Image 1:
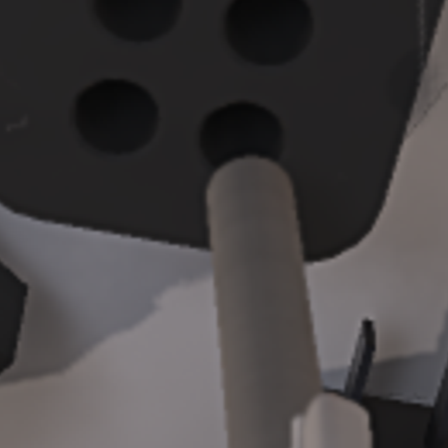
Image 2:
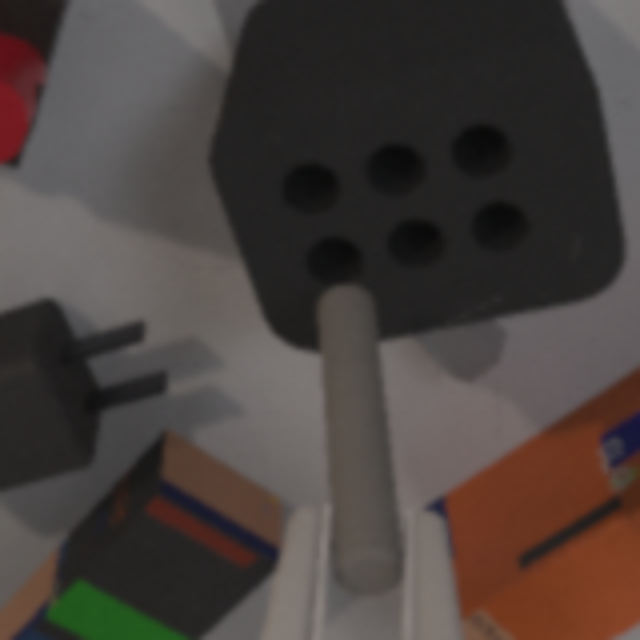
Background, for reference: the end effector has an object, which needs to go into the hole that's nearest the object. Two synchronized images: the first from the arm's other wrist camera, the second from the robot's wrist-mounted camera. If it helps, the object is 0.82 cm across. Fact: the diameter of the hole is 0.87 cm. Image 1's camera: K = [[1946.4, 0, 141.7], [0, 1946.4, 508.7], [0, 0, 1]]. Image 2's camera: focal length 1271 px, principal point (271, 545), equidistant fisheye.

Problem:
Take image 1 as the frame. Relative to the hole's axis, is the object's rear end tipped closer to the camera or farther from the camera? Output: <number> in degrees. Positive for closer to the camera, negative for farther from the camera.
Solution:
3

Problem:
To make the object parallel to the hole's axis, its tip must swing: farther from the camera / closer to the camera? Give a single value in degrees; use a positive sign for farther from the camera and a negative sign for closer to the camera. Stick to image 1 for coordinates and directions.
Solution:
-3

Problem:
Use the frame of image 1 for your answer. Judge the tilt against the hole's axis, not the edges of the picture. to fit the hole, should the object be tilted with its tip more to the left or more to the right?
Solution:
right

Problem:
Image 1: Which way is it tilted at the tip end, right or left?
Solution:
left

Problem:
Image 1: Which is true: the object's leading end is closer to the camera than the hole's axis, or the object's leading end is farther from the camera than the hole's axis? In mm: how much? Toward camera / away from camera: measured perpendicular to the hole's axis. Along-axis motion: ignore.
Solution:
closer, 1.8 mm

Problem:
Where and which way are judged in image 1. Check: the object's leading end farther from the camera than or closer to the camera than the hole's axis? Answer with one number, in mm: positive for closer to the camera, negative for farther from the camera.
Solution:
1.8
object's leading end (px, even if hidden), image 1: (249, 190)
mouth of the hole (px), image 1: (242, 142)
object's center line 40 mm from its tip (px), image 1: (278, 442)
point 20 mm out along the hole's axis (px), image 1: (236, 254)
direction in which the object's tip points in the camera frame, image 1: [-0.02, -0.63, 0.77]
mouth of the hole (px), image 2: (334, 263)
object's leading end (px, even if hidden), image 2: (345, 304)
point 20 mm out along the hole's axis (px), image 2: (330, 335)
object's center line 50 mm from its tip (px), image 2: (368, 554)
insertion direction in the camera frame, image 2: [0.07, -0.68, 0.73]
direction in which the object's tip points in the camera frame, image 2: [-0.01, -0.72, 0.69]
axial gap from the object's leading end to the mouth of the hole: 11.6 mm
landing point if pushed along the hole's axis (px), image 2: (347, 264)
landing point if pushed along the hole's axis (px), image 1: (252, 127)

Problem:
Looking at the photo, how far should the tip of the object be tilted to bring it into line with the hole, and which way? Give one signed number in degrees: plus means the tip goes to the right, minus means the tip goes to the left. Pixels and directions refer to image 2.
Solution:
4°
